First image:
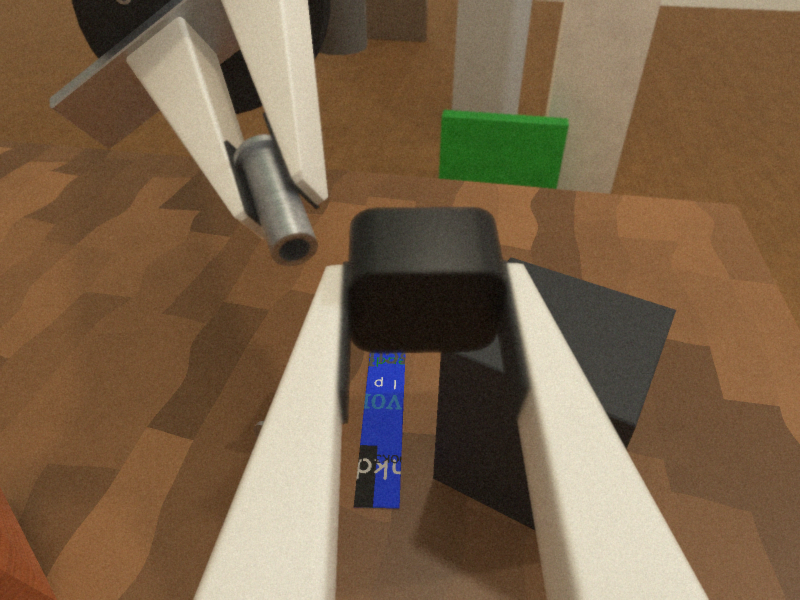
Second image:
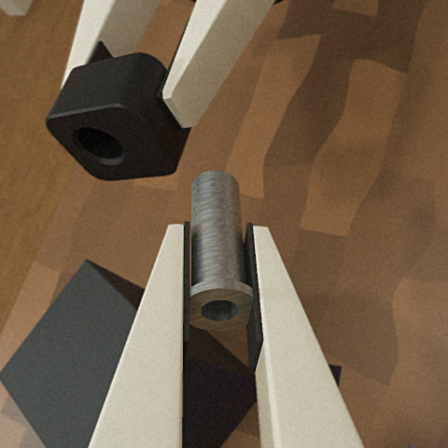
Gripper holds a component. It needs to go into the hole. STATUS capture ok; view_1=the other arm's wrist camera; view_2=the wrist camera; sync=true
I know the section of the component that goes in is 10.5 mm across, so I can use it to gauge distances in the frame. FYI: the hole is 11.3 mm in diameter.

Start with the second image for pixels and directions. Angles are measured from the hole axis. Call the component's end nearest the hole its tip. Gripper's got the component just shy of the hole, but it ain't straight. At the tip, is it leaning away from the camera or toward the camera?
Away
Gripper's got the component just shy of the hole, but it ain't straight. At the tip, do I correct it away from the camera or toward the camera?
Toward
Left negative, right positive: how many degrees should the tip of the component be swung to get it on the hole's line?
12°
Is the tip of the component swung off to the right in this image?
No.
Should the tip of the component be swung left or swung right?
It should be swung right.
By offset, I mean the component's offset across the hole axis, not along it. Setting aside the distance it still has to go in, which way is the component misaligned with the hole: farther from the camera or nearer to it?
Nearer
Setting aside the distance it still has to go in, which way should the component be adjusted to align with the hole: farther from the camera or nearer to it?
Farther
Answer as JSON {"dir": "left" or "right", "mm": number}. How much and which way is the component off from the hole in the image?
{"dir": "right", "mm": 27.8}
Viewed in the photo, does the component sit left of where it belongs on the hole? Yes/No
No
